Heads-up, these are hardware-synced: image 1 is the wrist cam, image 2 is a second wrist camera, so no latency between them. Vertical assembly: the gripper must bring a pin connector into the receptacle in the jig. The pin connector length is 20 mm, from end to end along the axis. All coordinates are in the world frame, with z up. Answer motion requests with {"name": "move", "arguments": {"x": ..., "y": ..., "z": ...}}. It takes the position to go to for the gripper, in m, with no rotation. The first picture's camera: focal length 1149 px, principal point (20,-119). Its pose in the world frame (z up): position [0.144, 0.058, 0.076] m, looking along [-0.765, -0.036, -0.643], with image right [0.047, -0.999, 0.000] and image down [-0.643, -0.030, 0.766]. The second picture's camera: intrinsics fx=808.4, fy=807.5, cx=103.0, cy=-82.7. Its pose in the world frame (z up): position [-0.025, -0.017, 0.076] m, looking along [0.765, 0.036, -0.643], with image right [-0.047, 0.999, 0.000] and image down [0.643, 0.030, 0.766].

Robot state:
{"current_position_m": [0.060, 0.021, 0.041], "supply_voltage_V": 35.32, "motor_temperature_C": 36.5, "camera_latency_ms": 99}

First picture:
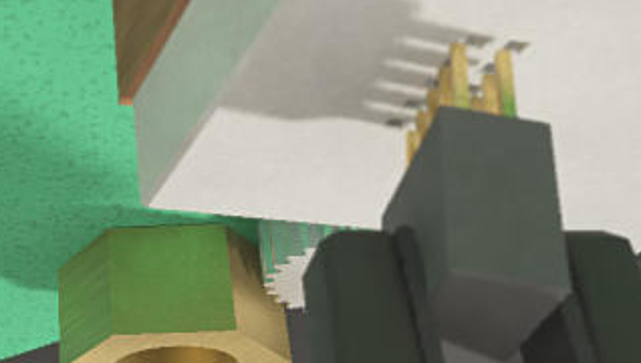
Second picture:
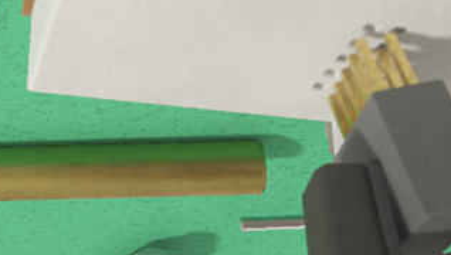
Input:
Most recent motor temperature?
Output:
36.5 C

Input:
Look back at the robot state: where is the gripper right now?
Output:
[0.060, 0.021, 0.041]
